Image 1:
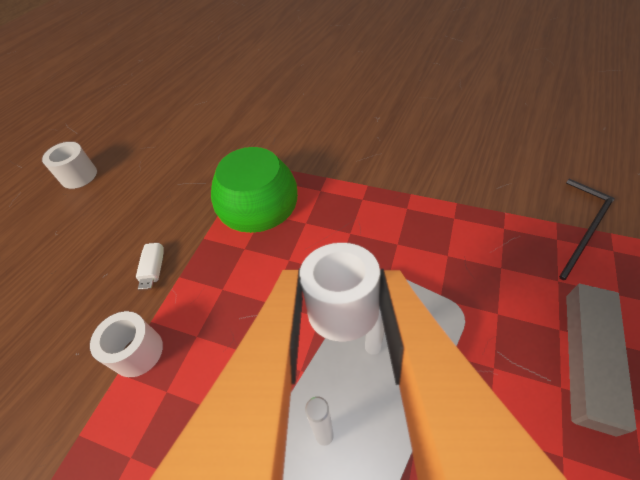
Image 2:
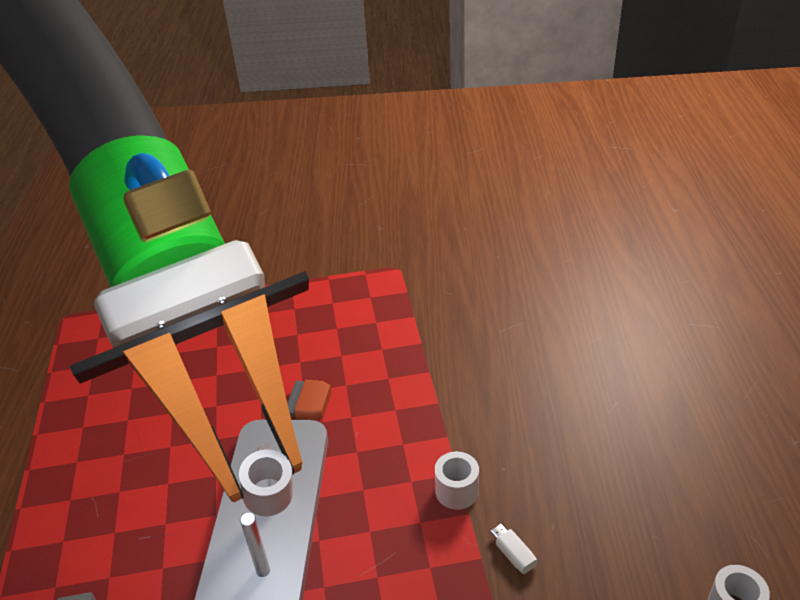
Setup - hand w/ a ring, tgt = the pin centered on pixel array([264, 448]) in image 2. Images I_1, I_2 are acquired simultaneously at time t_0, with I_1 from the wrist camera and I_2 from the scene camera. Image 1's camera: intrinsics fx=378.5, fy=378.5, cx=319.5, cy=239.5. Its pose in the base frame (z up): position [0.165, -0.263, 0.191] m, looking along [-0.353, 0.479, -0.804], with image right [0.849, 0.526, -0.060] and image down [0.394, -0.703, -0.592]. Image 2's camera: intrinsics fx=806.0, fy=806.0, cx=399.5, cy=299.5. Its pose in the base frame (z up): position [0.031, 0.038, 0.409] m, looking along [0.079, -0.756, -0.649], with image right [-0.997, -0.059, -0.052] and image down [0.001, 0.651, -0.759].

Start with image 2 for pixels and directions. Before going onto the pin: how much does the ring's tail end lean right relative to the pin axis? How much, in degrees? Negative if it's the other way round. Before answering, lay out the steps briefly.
Lower end at (267, 493)
20 mm back along its center line: (265, 474)
If it were straight, that would be at (261, 469)
The difference has a component of 3.0 px right
At about 2.03 px/mm, that's 3.0 / 2.03 = 1.5 mm
Its tail end leans asin(1.5 / 20) = 4° that way, so its lower end points left
Final answer: 4

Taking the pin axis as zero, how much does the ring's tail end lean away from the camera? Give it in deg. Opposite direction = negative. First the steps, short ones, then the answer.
Lower end at (267, 493)
20 mm back along its center line: (265, 474)
If it were straight, that would be at (261, 469)
The difference has a component of 4.9 px toward the camera
At about 1.56 px/mm, that's 4.9 / 1.56 = 3.1 mm
Its tail end leans asin(3.1 / 20) = 9° that way, so its lower end points away from the camera
Final answer: -9

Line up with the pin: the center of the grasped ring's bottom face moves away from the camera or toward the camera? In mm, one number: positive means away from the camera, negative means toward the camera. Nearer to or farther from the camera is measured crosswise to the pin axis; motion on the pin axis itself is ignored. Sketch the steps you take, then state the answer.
Image 2: lower end at (267, 493), pin at (264, 448)
Image 1: lower end at (343, 310), pin at (316, 408)
Let g be the gap along the axis, d the offset away from image 2's camera, and s the offset to the right in image 2
s ≈ -4.1 mm
In image 2 it looks -22.9 mm out along the axis: 0.65 g + 0.76 d + 0.01 s = -22.9
In image 1 it looks 28.6 mm out along the axis: 0.22 g - 0.87 d + 0.44 s = 28.6
Solving: g = 4.4 mm, d = -33.8 mm
Final answer: 33.8
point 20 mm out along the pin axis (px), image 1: (312, 392)
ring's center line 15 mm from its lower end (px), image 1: (340, 284)
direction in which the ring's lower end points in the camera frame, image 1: [0.10, 0.72, 0.69]
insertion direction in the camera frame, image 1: [0.06, 0.59, 0.80]
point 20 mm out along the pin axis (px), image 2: (258, 424)
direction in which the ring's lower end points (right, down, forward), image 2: [-0.07, 0.67, 0.74]
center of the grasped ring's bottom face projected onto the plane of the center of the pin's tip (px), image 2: (269, 498)
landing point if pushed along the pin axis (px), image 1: (343, 315)

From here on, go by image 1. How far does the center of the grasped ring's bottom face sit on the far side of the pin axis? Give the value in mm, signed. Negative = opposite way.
31.7

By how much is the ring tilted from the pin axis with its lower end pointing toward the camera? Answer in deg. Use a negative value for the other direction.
10

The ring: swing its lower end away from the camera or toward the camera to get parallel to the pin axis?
away
